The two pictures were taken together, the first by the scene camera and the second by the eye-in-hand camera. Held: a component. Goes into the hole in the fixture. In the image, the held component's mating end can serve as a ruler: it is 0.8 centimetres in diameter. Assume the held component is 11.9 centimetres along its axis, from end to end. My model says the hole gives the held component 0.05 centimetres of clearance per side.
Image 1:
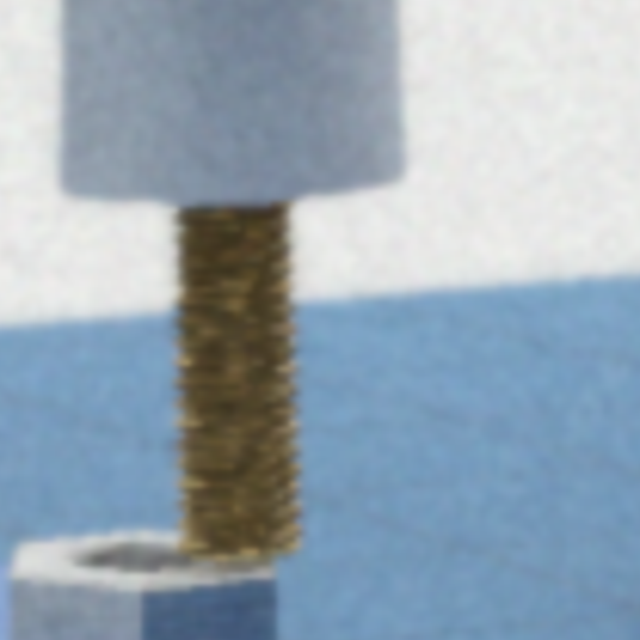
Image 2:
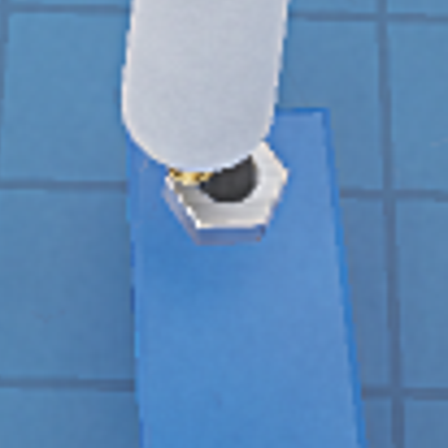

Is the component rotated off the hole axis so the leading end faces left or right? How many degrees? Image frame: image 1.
1 degree right

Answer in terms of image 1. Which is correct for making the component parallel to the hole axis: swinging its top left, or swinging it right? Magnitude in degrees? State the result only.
1 degree right
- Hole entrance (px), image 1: (143, 557)
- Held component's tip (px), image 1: (239, 551)
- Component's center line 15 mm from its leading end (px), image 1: (234, 313)
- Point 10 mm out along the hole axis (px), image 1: (143, 399)
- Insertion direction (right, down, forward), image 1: [0.05, 0.97, 0.22]
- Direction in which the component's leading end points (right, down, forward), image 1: [0.07, 0.97, 0.22]
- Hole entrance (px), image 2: (226, 174)
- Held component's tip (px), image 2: (190, 160)
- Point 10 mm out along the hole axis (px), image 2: (229, 149)
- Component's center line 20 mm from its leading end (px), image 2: (196, 109)
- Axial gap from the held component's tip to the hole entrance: 0.2 mm
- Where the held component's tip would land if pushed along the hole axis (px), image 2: (190, 160)
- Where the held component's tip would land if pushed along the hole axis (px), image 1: (239, 554)

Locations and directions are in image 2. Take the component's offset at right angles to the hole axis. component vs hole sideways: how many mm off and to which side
5.7 mm, left

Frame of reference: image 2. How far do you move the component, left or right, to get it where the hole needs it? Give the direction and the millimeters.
5.7 mm right
